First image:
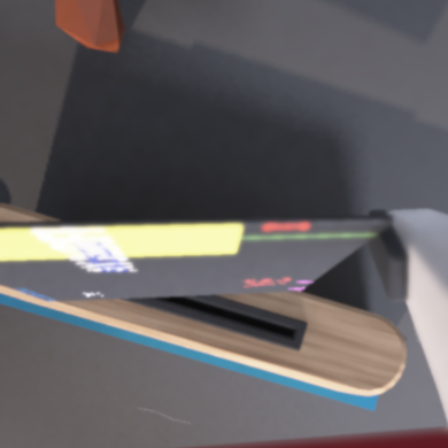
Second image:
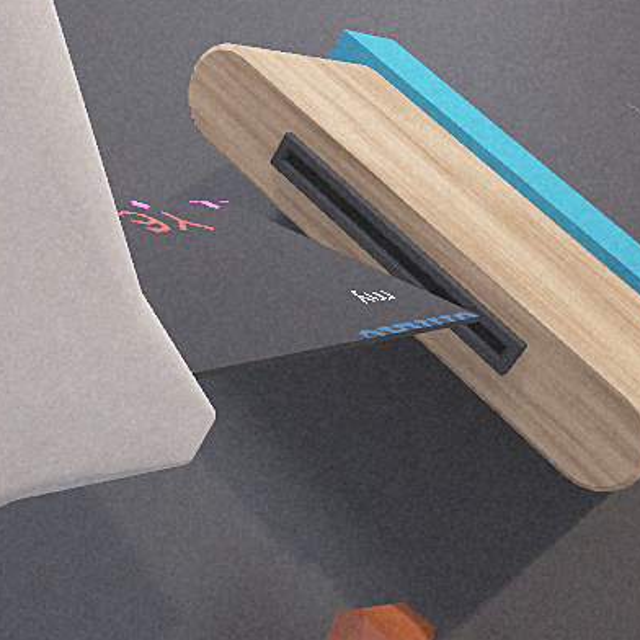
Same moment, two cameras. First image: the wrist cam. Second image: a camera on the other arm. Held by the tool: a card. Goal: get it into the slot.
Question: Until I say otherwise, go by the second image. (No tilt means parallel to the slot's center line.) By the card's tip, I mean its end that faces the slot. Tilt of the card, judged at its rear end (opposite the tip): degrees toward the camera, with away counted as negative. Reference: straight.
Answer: -2.6°
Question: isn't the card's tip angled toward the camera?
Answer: yes
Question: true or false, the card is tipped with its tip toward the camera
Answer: true
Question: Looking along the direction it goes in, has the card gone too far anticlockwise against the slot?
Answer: Yes
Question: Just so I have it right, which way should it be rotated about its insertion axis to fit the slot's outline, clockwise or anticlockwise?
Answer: Clockwise
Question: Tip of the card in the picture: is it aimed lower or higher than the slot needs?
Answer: lower
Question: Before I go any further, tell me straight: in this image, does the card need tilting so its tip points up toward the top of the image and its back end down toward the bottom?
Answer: Yes
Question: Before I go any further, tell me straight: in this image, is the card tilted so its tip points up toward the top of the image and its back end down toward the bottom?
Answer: No
